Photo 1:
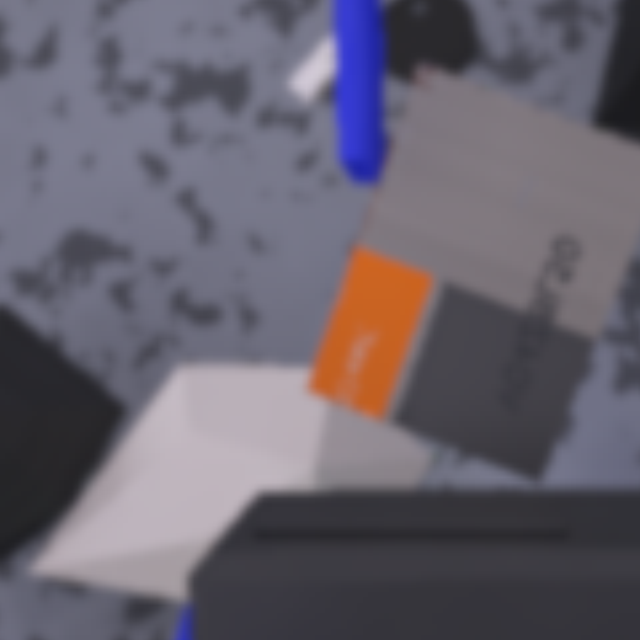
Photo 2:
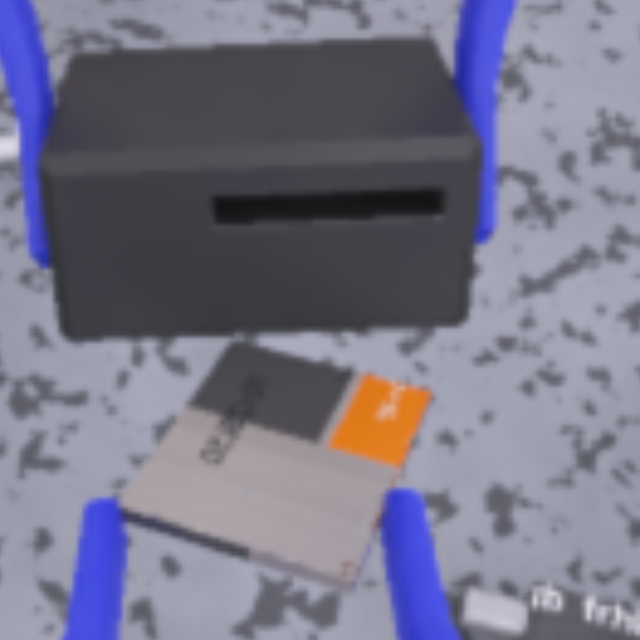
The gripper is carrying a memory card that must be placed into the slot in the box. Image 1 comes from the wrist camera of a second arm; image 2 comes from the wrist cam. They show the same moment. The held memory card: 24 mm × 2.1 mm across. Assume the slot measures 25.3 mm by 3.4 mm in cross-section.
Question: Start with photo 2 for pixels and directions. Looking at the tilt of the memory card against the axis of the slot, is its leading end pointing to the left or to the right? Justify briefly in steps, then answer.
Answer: Leading end at (329, 371)
30 mm back along its center line: (238, 535)
If it were straight, that would be at (353, 550)
The difference has a component of 112.1 px to the left
At about 10.47 px/mm, that's 112.1 / 10.47 = 10.7 mm
Its tail end leans asin(10.7 / 30) = 21° that way, so its leading end points to the right
=> right
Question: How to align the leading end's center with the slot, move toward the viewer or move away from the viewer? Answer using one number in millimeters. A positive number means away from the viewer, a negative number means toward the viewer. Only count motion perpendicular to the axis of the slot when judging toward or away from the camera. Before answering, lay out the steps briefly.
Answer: Photo 2: leading end at (329, 371), slot at (327, 208)
Photo 1: leading end at (423, 435), slot at (408, 532)
Let g be the gap along the axis, d the offset away from photo 2's camera, and s the offset to the right in photo 2
s ≈ -2.6 mm
In photo 2 it looks 18.5 mm out along the axis: 0.45 g + 0.89 d + 0.02 s = 18.5
In photo 1 it looks 9.1 mm out along the axis: 0.97 g + 0.26 d - 0.01 s = 9.1
Solving: g = 4.4 mm, d = 18.6 mm
=> -18.6
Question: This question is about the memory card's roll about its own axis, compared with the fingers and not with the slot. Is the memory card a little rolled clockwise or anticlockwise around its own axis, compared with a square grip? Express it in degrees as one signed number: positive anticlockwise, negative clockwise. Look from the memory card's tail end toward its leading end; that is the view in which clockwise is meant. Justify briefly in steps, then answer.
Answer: Across its leading end, its midline runs from (232, 345) to (430, 398)
Square in the fingers, that would run from (232, 354) to (431, 389)
So it's rolled about 6° clockwise
=> -6
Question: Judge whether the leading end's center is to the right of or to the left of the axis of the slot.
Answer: left
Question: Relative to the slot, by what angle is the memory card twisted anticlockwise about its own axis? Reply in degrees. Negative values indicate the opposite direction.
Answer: -6
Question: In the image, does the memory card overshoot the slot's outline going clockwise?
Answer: Yes.
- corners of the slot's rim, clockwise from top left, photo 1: (259, 527), (563, 526), (564, 537), (251, 538)
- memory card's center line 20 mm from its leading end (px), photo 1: (498, 236)
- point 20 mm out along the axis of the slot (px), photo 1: (403, 286)
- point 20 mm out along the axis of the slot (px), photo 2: (344, 301)
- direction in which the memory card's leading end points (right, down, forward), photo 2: [0.38, -0.52, 0.77]
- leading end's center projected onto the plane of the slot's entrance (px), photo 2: (326, 350)
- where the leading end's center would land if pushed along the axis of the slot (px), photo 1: (424, 481)
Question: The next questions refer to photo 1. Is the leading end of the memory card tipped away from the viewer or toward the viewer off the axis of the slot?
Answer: away
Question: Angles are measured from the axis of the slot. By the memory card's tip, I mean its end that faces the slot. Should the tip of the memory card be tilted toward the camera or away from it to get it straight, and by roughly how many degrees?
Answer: Toward the camera, 3°
